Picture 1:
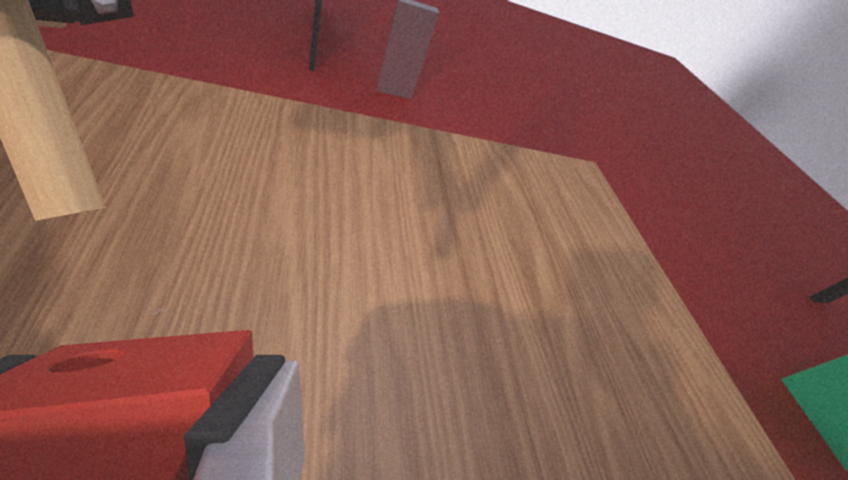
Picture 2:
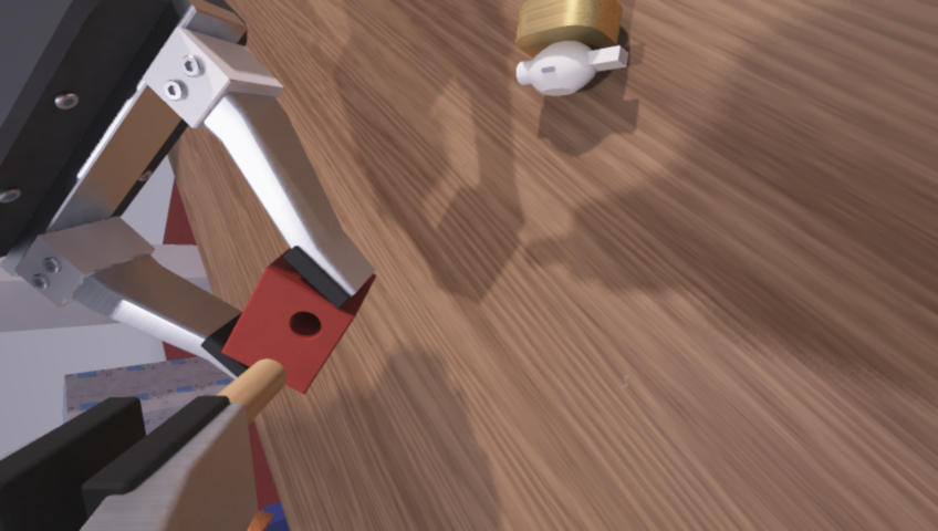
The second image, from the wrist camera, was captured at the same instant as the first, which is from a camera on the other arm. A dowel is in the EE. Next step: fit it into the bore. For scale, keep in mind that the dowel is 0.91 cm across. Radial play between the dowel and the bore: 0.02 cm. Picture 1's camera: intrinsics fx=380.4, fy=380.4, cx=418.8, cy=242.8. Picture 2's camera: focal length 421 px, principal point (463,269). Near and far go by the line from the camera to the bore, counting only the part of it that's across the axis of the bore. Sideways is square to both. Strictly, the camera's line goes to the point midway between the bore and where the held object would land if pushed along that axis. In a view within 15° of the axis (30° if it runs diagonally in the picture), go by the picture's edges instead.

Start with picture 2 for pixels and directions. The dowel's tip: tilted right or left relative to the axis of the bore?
Right
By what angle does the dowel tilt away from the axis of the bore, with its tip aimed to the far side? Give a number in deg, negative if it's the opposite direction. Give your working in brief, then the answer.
If it were straight, the dowel would be seen about 43° from end-on
It's seen about 33° from end-on
Its rear end leans 43 - 33 = 10° to the near side, so its tip points to the far side
Answer: +10
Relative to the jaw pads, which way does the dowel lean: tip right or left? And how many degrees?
Left, 1°
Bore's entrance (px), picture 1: (87,360)
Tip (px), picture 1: (72,214)
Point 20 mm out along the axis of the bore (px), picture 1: (75,245)
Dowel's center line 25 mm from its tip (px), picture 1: (8,54)
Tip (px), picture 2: (268,376)
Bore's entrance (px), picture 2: (305,325)
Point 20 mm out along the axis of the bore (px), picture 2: (277,363)
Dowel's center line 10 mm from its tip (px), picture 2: (248,395)
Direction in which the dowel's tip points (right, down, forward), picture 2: [-0.01, -0.17, 0.98]
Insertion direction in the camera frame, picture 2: [0.01, -0.38, 0.93]
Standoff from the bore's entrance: 25.3 mm
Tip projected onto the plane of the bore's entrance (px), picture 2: (305,325)
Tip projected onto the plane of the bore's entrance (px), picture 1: (87,360)
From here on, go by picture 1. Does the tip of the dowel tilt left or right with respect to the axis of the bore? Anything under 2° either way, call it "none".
Right
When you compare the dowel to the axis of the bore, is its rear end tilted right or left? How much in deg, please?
Left, 12°
